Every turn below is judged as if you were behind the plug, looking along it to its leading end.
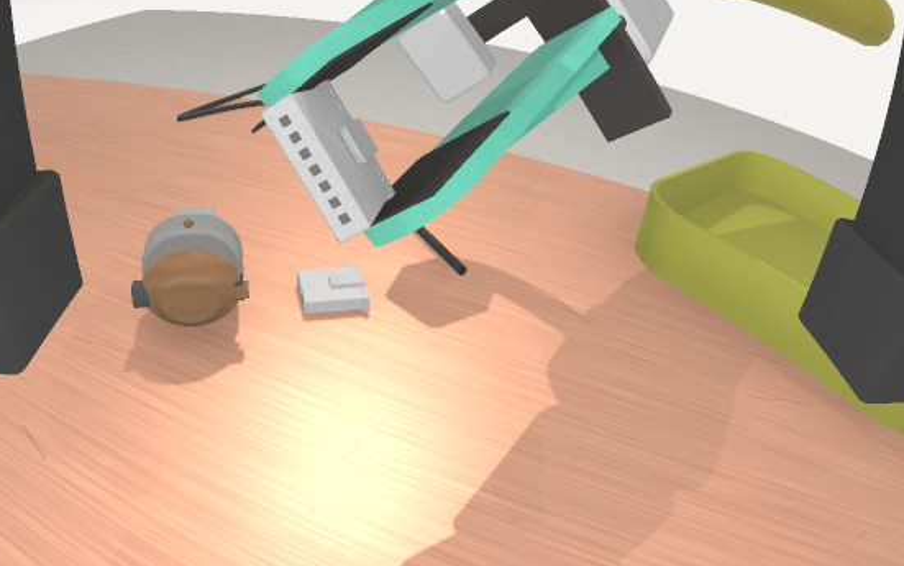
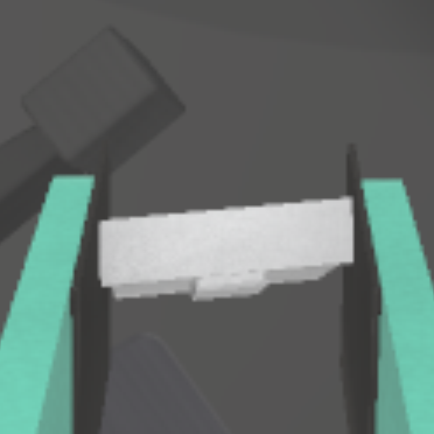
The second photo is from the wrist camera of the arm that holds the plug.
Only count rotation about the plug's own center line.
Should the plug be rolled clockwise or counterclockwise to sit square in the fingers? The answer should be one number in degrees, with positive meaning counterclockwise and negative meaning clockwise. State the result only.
-6
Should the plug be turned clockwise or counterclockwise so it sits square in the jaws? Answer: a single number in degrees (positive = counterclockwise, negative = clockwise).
-6
